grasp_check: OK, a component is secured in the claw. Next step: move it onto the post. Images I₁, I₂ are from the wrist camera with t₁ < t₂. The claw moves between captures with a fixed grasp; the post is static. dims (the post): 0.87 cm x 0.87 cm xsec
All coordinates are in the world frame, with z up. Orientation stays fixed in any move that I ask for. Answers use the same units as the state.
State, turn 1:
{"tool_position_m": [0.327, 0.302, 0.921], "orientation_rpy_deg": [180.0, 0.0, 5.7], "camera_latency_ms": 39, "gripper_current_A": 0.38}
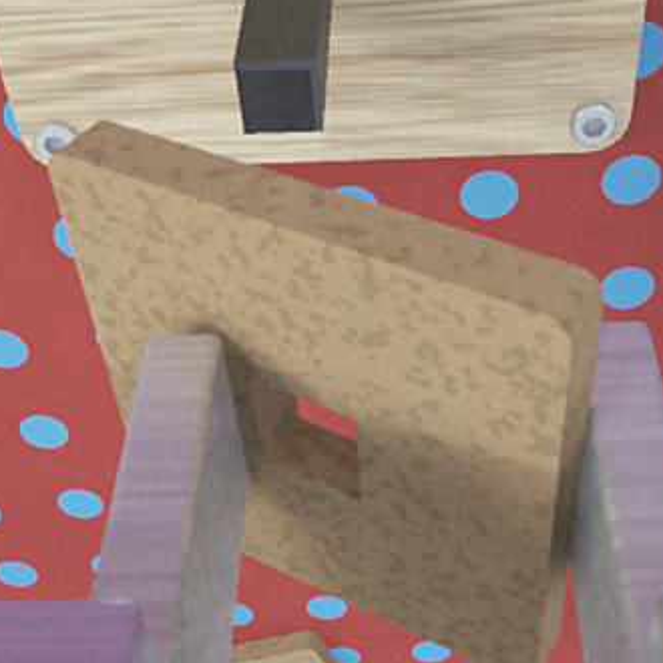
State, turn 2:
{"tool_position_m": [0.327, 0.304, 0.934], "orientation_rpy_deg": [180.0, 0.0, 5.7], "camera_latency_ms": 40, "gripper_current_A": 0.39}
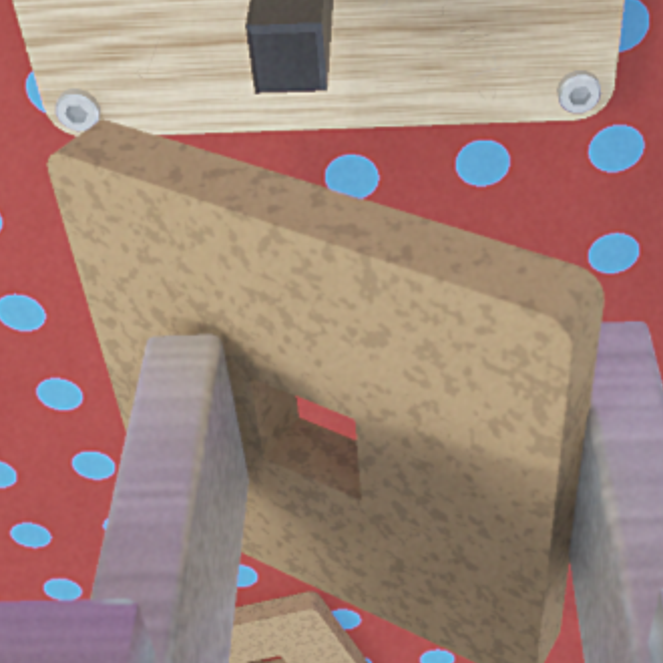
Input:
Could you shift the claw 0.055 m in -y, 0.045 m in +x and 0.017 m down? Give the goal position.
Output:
[0.372, 0.249, 0.917]

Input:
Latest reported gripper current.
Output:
0.39 A

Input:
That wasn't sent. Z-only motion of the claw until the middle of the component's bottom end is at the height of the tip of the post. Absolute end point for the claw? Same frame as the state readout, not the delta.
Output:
[0.327, 0.304, 0.883]

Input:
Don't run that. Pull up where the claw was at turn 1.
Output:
[0.327, 0.302, 0.921]
